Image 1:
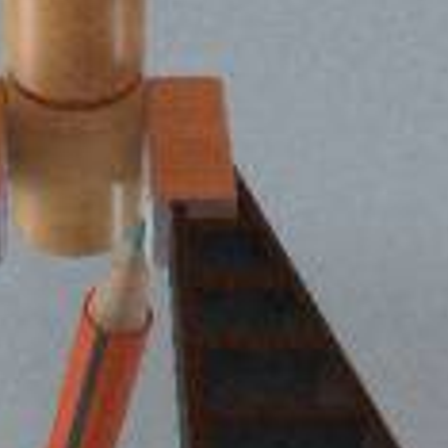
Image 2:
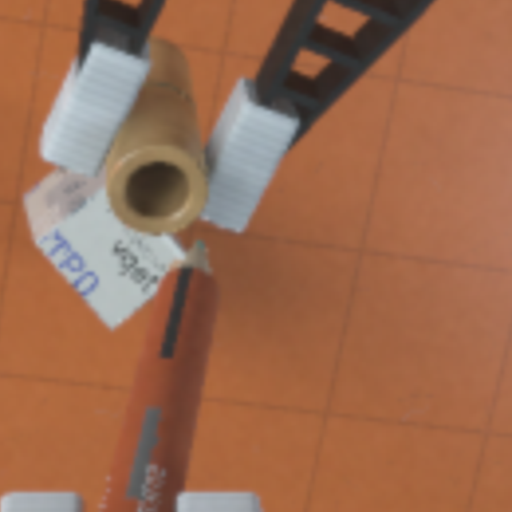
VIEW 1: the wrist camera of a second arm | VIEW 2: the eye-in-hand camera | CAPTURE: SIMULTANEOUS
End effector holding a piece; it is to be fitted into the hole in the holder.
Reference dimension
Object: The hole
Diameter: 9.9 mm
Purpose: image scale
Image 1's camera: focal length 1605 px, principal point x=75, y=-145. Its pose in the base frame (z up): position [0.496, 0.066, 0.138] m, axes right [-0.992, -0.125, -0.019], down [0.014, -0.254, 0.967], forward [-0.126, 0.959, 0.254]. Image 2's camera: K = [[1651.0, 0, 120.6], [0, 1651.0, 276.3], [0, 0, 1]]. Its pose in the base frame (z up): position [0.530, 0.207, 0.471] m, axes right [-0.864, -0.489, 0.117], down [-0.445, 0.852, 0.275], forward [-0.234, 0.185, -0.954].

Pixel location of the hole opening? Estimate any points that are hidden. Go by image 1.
x=75, y=213

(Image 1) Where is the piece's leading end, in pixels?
x=144, y=217

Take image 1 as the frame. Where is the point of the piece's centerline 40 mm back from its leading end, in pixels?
x=86, y=430

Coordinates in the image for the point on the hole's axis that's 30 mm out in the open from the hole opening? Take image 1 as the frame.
x=75, y=387

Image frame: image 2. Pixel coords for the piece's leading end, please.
x=200, y=242

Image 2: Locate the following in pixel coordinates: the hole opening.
x=157, y=192

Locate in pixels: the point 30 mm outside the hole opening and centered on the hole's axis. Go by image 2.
x=168, y=296

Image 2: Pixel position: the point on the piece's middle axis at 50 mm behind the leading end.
x=160, y=421

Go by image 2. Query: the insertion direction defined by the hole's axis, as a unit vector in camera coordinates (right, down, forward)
[-0.03, -0.51, 0.86]

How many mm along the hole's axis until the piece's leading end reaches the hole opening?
4 mm

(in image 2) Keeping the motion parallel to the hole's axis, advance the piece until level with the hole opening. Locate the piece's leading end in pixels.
x=198, y=229

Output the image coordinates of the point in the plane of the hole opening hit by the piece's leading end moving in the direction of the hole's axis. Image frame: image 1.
x=144, y=193

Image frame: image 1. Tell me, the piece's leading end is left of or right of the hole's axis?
Right

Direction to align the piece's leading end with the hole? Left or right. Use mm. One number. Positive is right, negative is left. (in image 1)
-8

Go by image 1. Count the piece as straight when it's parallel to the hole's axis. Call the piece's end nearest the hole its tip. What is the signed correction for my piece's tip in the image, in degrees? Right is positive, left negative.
-10°

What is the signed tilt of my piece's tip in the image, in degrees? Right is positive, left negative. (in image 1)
10°

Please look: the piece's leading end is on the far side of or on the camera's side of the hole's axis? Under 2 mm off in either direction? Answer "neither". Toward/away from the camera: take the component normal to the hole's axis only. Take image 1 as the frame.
Far side

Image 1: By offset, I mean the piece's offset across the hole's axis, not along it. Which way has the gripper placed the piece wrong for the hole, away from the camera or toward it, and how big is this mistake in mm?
Away from the camera, 4 mm.
